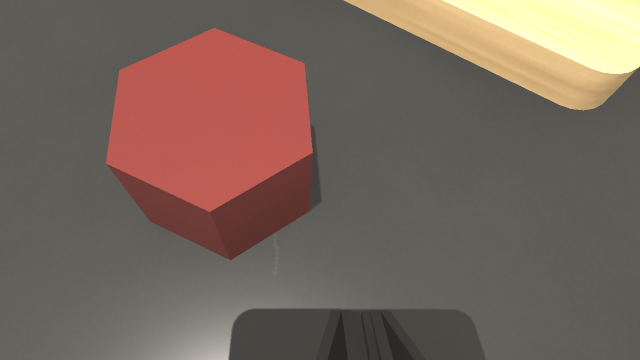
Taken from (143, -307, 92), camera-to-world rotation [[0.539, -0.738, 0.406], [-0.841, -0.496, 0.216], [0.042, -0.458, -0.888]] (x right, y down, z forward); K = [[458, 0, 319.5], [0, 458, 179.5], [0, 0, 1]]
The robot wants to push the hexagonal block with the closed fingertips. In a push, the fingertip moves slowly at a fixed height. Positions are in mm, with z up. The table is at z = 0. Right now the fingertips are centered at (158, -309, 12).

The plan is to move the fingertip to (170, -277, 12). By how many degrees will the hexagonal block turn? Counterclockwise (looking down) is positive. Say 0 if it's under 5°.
0
